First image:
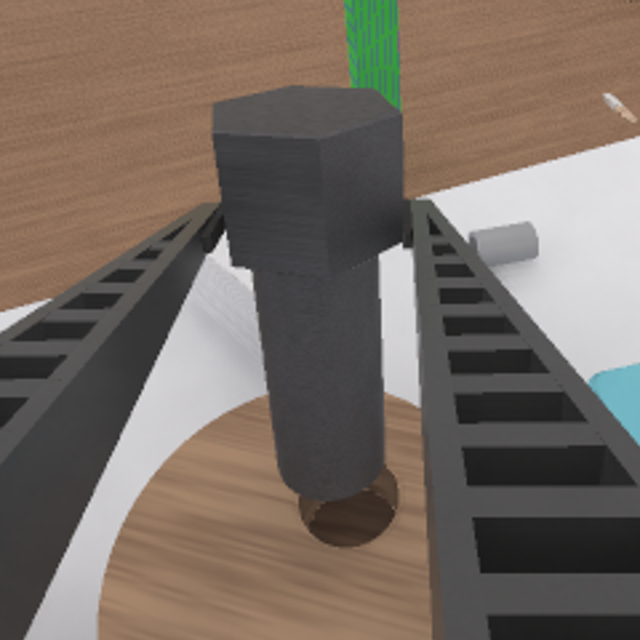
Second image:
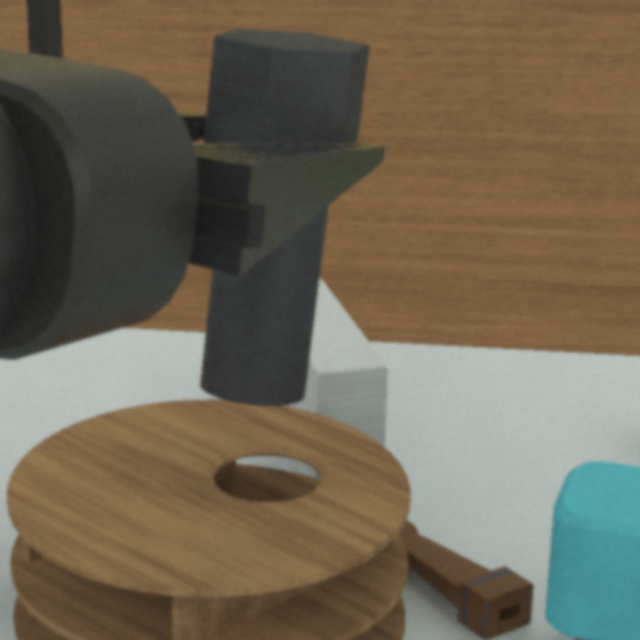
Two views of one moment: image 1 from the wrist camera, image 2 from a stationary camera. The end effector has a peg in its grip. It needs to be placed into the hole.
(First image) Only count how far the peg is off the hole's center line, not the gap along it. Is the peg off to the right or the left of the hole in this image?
The left
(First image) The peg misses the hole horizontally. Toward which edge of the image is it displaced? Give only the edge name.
left
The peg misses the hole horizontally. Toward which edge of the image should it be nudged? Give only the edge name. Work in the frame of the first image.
right
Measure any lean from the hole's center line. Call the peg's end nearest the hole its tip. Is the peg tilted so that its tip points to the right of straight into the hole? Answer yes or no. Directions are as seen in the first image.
no
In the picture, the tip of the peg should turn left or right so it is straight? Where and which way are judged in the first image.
right
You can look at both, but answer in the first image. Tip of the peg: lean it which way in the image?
Right
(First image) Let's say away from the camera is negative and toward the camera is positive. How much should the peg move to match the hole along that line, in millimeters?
-4.1 mm
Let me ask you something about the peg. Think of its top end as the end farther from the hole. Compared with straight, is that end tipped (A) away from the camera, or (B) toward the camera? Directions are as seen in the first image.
A
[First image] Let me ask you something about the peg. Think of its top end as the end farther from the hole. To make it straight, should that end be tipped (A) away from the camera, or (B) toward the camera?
B
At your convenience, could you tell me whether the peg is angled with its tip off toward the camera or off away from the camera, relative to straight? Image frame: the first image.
Toward
